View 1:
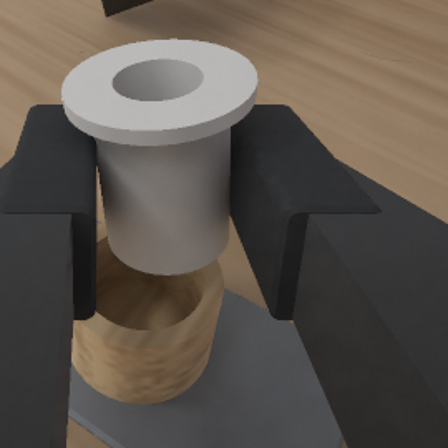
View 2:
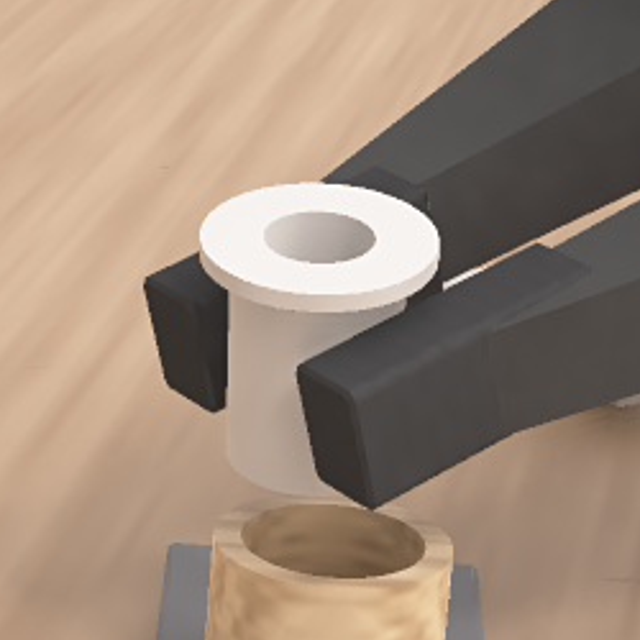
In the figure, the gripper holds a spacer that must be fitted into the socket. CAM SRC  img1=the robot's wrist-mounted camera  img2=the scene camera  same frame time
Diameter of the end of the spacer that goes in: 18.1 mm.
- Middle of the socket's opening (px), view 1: (142, 275)
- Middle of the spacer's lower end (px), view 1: (167, 230)
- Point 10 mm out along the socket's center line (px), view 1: (145, 233)
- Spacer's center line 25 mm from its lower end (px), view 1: (157, 81)
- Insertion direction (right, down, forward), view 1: [0.00, 0.75, 0.66]
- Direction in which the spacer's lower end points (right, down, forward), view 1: [0.12, 0.83, 0.55]
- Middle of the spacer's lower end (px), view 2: (311, 450)
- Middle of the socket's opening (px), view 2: (333, 540)
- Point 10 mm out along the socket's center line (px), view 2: (340, 451)
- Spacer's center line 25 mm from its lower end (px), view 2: (319, 239)
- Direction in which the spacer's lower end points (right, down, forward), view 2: [-0.03, 0.89, 0.45]
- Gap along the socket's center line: 9 mm
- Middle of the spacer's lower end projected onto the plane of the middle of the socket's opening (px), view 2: (305, 530)
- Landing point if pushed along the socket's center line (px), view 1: (163, 268)

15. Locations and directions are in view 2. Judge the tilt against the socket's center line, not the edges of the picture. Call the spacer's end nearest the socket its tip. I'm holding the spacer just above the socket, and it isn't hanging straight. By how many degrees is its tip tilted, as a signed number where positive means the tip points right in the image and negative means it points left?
2°

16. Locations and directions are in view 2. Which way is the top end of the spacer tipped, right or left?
It's tipped left.

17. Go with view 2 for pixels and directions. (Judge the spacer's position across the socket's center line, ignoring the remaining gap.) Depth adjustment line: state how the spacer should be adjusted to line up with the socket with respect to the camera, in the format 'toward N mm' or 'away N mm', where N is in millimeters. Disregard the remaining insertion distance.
toward 2 mm

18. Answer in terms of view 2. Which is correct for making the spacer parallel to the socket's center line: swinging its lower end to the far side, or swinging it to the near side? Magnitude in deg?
Near side, 10°

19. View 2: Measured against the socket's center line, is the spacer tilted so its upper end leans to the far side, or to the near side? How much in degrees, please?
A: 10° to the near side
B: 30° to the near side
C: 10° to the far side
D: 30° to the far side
A
